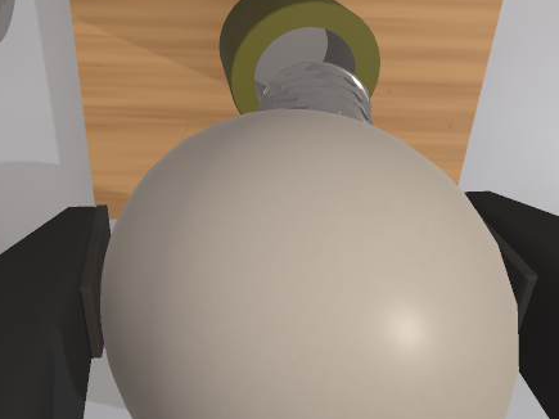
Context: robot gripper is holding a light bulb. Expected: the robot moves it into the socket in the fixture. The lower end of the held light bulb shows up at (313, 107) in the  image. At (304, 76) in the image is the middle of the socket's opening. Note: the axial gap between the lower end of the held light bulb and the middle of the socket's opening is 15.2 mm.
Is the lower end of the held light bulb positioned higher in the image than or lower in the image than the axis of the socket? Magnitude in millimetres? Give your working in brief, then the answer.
Leading end at (313, 107), socket at (304, 76)
Gap along the axis ≈ 15.2 mm
Pushed straight in, it lands at (299, 85)
Its miss has a component of 9.0 px down in the image
Scale that way ≈ 3.52 px/mm
Offset = 9.0 / 3.52 = 2.6 mm
=> lower, 2.6 mm
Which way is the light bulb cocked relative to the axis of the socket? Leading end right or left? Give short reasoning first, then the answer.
Leading end at (313, 107)
50 mm back along its center line: (293, 253)
If it were straight, that would be at (399, 234)
The difference has a component of 93.7 px left
At about 6.32 px/mm, that's 93.7 / 6.32 = 14.8 mm
Its tail end leans asin(14.8 / 50) = 17° that way, so its leading end points right
=> right
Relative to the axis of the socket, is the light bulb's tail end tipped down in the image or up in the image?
down
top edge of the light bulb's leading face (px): (320, 63)
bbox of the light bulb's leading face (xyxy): [265, 62, 366, 147]
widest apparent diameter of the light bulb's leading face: 101 px
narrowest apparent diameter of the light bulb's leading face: 84 px
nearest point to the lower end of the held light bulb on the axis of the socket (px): (319, 97)
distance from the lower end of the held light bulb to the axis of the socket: 2.8 mm
